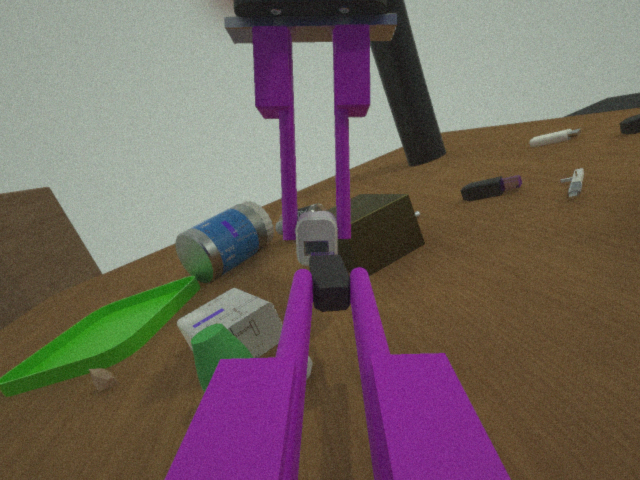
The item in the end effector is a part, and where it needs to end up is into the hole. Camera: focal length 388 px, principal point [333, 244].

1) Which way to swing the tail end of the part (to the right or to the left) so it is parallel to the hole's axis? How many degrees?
6° left
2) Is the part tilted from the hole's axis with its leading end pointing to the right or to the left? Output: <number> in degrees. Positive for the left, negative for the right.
6
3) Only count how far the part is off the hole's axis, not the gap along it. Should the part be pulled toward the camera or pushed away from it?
pulled
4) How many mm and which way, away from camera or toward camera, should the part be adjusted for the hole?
2 mm toward the camera.
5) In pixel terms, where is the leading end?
[322, 258]
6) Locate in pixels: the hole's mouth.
[316, 248]
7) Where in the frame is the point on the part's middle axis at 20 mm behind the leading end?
[326, 272]
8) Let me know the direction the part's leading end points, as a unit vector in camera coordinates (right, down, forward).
[-0.12, -0.29, 0.95]
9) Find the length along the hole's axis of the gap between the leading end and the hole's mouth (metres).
0.010
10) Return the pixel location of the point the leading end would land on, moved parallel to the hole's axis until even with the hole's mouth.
[322, 251]
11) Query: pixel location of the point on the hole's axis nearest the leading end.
[315, 254]
